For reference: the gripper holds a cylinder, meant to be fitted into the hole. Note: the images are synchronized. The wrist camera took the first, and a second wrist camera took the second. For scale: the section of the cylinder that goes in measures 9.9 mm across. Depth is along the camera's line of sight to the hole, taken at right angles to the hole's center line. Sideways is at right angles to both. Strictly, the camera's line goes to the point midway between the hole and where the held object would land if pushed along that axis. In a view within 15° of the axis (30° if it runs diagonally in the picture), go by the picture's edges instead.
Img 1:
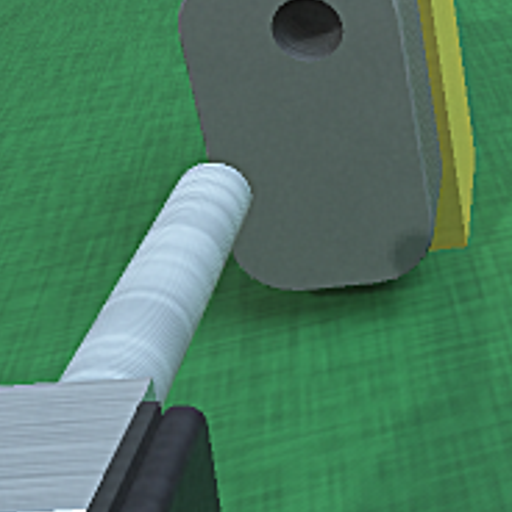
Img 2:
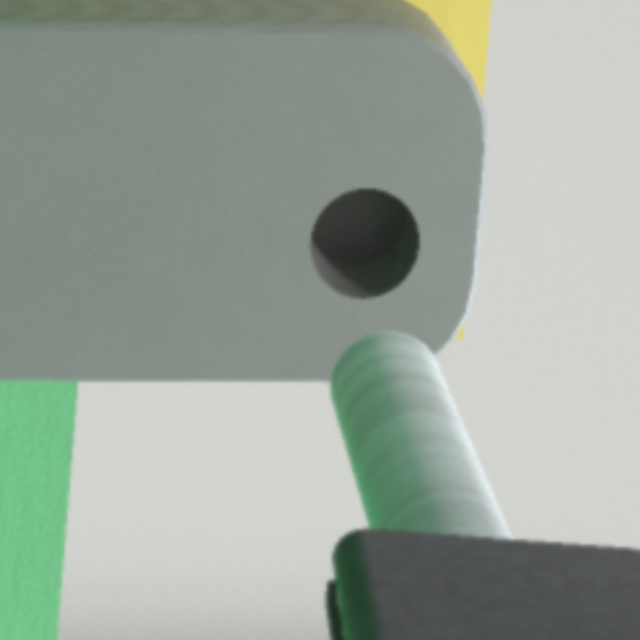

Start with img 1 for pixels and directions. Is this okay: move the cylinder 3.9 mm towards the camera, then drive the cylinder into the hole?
No. Swing the cylinder's back end 4° away from the camera, pivoting on its tip. Then make that move, and slide it straight in.
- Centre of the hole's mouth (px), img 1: x=307, y=29
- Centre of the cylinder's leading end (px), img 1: x=213, y=196
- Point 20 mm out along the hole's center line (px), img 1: x=283, y=75
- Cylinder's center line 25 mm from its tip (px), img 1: x=159, y=302
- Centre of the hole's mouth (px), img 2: x=365, y=244
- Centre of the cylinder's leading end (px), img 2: x=384, y=384
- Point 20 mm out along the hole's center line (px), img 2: x=380, y=299
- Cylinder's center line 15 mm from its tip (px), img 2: x=411, y=458
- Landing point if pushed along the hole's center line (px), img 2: x=342, y=219
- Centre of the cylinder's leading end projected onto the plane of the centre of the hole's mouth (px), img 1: x=294, y=44
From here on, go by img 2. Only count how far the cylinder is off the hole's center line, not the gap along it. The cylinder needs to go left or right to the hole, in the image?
Right
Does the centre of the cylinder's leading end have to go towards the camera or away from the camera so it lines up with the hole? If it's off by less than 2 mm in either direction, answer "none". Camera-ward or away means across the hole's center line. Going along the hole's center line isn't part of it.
Away
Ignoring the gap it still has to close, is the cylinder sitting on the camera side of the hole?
Yes
